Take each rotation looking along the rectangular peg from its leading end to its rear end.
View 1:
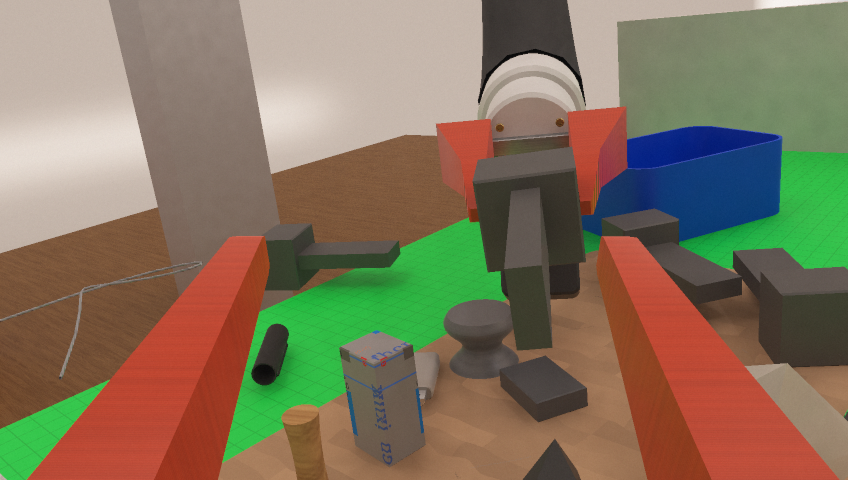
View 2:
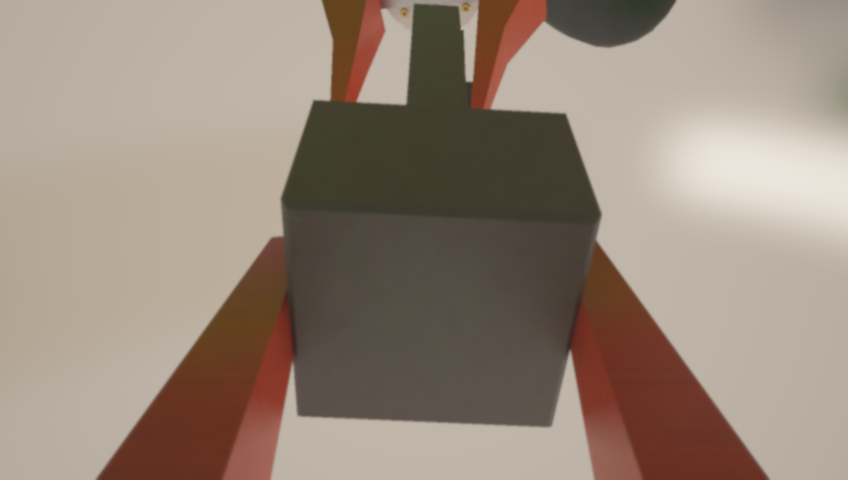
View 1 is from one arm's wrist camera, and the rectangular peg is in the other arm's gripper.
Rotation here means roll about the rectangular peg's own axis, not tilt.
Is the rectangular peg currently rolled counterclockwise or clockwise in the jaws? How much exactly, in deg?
3° counterclockwise

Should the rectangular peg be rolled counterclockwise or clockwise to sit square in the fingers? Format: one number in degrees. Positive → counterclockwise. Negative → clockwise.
-3

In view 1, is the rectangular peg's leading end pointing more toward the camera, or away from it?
toward
